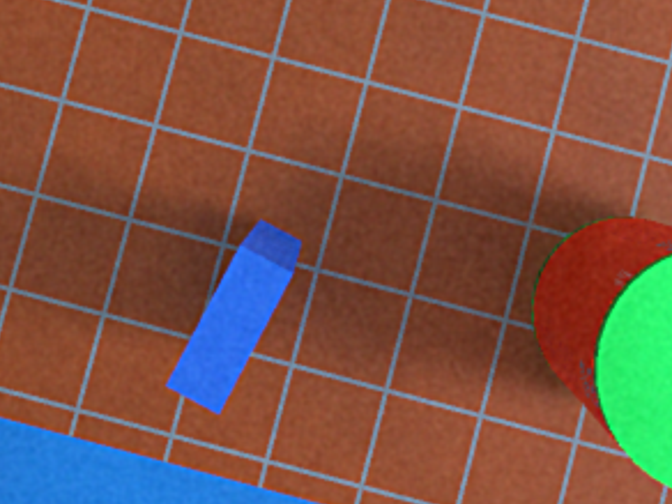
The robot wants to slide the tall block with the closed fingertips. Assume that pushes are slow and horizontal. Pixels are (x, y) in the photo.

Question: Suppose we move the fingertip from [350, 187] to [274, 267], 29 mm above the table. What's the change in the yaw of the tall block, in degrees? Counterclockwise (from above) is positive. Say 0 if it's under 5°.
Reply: 0
